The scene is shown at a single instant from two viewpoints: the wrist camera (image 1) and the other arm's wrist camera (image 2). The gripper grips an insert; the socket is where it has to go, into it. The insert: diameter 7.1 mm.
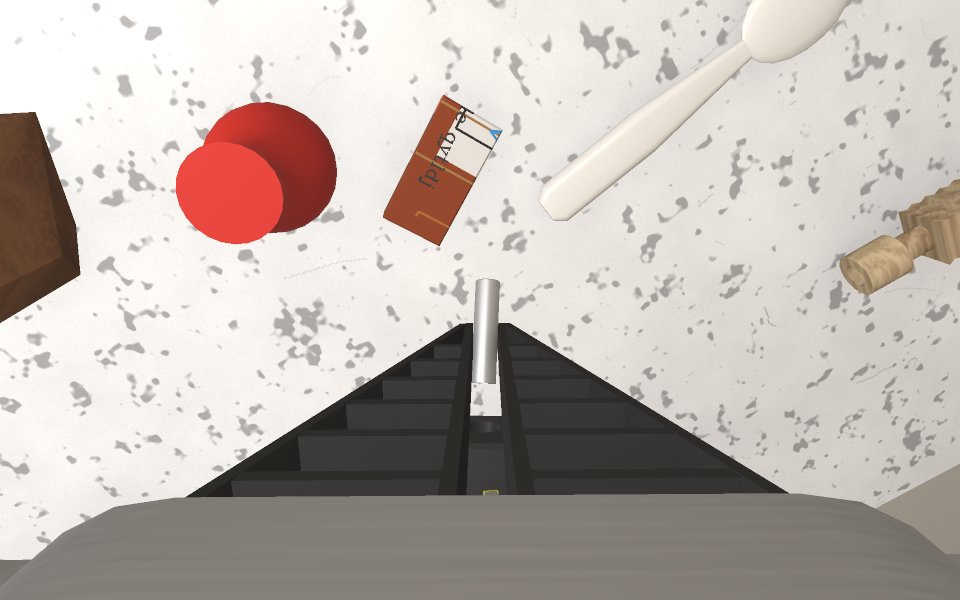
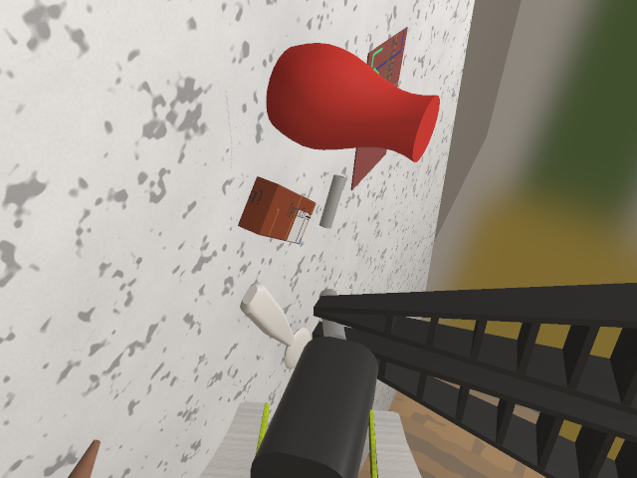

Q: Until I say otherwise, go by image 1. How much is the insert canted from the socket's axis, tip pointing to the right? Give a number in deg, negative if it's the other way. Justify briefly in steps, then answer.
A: Tip at (483,383)
20 mm back along its center line: (486,313)
If it were straight, that would be at (484,313)
The difference has a component of 2.1 px to the right
At about 3.51 px/mm, that's 2.1 / 3.51 = 0.6 mm
Its back end leans asin(0.6 / 20) = 2° that way, so its tip points to the left
Answer: -2

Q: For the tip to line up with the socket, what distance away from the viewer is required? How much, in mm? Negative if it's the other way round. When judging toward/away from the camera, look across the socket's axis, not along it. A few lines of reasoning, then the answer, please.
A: Image 1: tip at (483,383), socket at (482,425)
Image 2: tip at (335,343), socket at (333,368)
Let g be the gap along the axis, d the offset away from image 1's camera, and s the offset to the right in image 1
s ≈ -0.1 mm
In image 1 it looks 11.9 mm out along the axis: 0.94 g + 0.35 d = 11.9
In image 2 it looks -1.8 mm across the axis (right is positive): -0.98 d + 0.19 s = -1.8
Solving: g = 12.0 mm, d = 1.8 mm
Answer: -1.8

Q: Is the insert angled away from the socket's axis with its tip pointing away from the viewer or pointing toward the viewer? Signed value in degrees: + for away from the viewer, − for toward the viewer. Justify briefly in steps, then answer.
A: If it were straight, the insert would be seen about 74° from end-on
It's seen about 92° from end-on
Its back end leans 92 - 74 = 18° away from the viewer, so its tip points toward the viewer
Answer: -18
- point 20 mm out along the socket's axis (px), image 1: (483,357)
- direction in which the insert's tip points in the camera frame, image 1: [-0.04, 0.99, -0.16]
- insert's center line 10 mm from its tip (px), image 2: (333,326)
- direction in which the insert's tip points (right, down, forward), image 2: [0.06, 0.41, -0.91]
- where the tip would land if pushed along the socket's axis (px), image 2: (327,367)
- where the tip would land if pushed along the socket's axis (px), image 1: (482,423)
